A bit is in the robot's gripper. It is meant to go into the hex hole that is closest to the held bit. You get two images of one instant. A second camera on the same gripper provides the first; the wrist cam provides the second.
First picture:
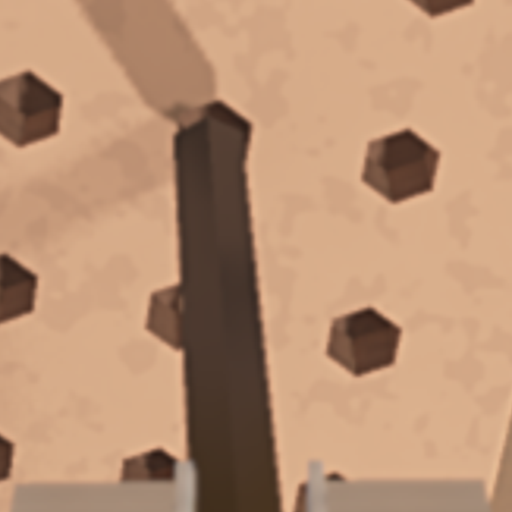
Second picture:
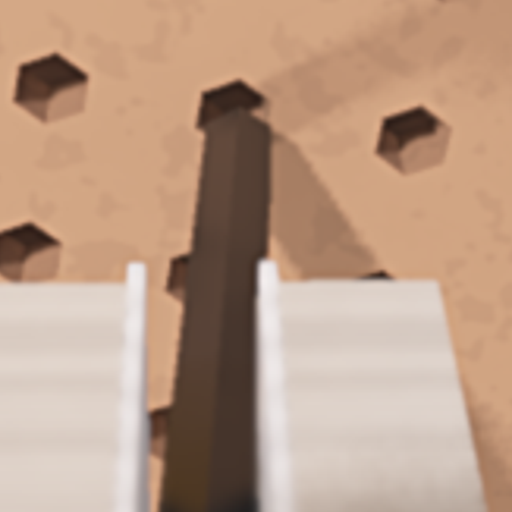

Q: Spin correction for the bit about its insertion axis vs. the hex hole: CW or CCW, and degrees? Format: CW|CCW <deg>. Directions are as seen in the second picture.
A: CW 9.8
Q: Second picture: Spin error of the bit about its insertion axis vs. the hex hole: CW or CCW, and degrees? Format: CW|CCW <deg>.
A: CCW 9.8
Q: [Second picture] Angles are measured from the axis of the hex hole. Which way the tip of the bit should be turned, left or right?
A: It should be turned to the left.
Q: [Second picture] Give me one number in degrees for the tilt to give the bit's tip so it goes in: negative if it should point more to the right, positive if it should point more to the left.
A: +2.7°
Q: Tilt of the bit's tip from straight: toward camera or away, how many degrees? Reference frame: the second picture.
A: Away, 7.4°
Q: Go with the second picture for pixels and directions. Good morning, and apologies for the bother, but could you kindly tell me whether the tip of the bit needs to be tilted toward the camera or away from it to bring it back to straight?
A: Toward
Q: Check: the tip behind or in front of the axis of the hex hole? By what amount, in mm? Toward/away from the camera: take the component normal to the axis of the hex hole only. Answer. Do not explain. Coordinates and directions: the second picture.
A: behind, 0.5 mm
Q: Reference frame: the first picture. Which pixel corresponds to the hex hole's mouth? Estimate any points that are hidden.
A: (213, 138)
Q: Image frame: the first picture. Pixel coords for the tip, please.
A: (208, 148)
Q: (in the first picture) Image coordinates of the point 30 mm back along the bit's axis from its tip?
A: (230, 454)
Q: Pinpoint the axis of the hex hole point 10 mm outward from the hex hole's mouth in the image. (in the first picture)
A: (211, 202)
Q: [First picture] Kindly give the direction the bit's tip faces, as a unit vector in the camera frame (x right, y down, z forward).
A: [-0.06, -0.48, 0.88]
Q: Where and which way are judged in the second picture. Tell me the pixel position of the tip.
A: (238, 141)
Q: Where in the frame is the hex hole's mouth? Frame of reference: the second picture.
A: (233, 114)
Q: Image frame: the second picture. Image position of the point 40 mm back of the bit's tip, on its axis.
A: (213, 466)
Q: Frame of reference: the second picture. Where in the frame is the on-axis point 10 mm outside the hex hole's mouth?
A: (236, 191)
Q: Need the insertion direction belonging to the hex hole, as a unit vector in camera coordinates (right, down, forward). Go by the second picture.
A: [-0.01, -0.37, 0.93]
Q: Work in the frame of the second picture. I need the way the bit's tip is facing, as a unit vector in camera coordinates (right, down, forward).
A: [0.04, -0.25, 0.97]
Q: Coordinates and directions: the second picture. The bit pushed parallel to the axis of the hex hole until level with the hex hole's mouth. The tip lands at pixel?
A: (237, 121)
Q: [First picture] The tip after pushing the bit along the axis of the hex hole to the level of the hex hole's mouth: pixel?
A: (208, 131)
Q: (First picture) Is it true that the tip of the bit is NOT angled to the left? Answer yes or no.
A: no
